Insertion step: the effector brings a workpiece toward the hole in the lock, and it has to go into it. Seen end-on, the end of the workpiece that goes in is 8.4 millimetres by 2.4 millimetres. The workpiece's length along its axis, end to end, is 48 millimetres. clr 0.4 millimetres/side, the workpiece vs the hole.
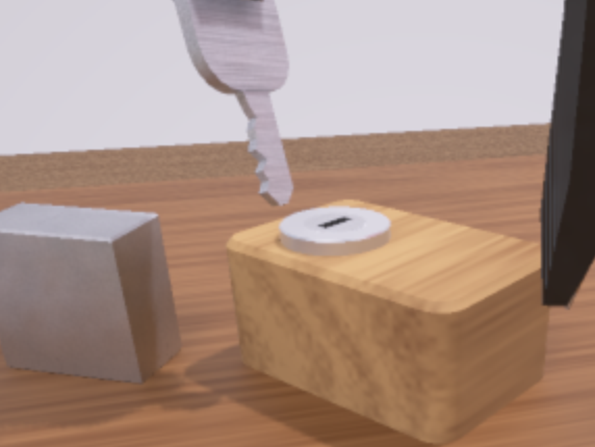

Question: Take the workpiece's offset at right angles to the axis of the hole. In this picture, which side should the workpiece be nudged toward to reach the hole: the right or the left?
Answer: It should be nudged toward the right.
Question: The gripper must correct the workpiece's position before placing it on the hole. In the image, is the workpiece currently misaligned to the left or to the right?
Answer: To the left
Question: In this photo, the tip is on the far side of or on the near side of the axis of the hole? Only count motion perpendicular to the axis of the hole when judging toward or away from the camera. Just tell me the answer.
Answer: Near side
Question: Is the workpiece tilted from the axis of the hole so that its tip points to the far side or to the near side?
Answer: Near side
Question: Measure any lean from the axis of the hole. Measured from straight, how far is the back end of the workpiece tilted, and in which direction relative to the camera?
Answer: 19°, away from the camera
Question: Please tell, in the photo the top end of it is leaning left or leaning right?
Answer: left
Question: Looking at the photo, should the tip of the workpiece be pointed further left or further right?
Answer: It should be pointed further left.
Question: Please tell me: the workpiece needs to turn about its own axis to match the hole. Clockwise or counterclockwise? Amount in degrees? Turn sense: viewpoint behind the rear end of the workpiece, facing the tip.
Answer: Clockwise, 7°
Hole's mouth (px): [335, 222]
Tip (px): [279, 205]
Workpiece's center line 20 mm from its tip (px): [254, 107]
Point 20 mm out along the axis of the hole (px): [329, 131]
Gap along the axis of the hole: 7.3 mm
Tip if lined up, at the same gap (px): [333, 190]
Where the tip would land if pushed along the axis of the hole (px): [282, 238]
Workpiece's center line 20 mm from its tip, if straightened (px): [270, 105]
